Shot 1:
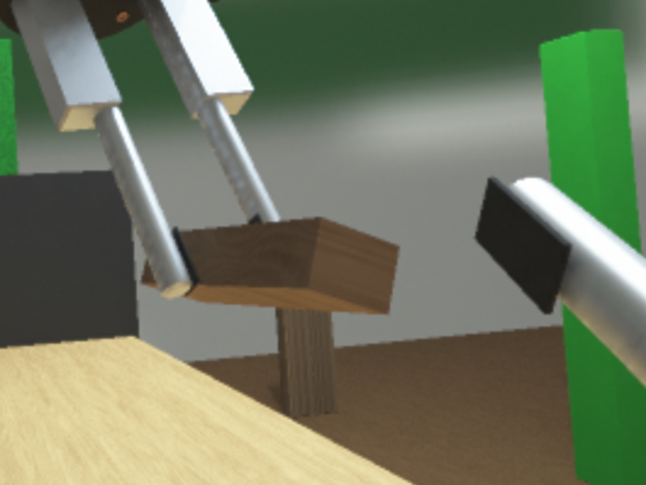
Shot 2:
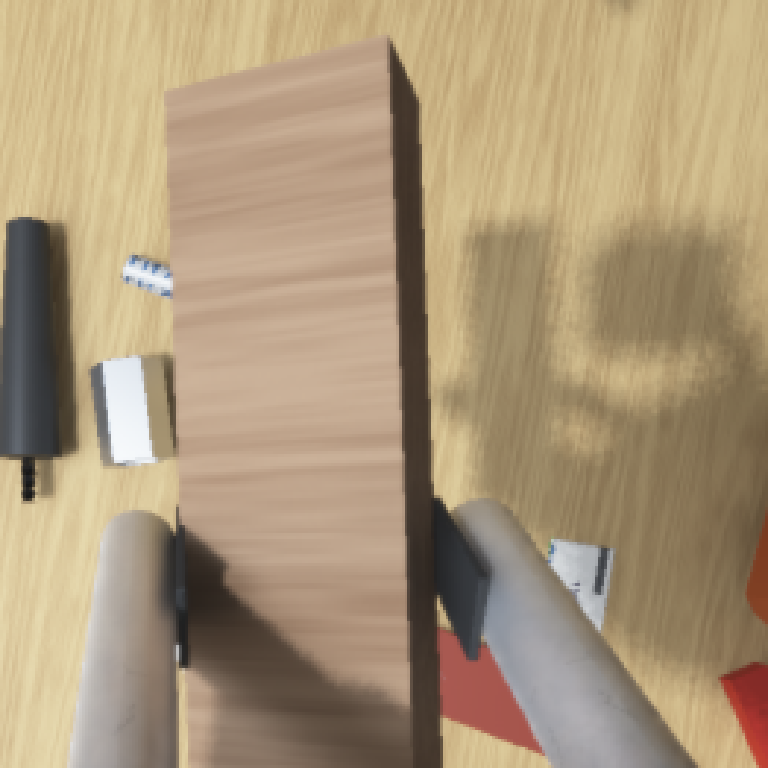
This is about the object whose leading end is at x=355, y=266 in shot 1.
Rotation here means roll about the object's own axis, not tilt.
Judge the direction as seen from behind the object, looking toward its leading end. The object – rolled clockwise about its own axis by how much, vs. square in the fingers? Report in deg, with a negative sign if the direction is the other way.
-25
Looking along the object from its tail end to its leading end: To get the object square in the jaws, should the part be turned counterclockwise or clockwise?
Clockwise
